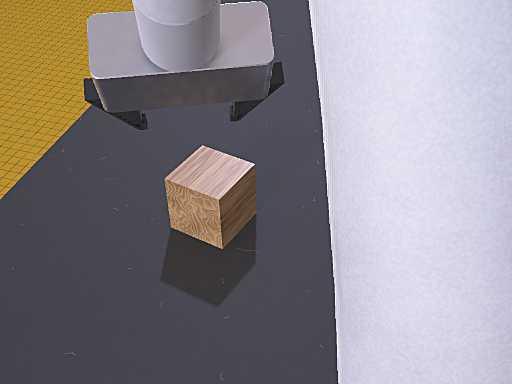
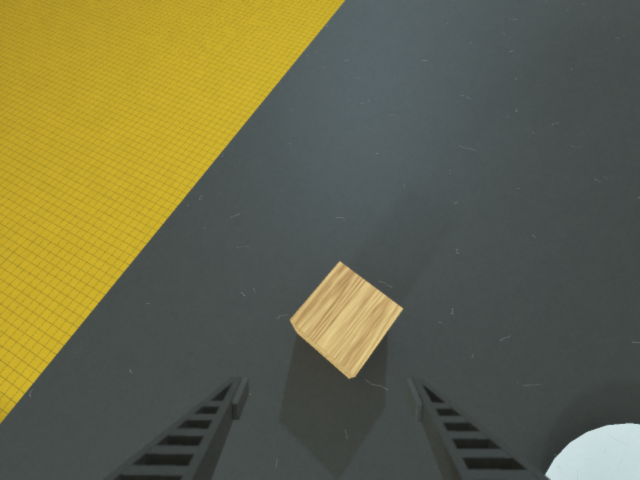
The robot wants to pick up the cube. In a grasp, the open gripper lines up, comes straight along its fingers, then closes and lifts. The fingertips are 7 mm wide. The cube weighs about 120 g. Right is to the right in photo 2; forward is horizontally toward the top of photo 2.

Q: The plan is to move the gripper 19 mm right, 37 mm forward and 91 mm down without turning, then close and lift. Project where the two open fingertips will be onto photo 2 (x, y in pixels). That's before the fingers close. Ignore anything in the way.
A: (309, 328) and (396, 328)

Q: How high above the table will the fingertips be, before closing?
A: 53 mm

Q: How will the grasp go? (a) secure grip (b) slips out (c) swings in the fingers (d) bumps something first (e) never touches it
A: d
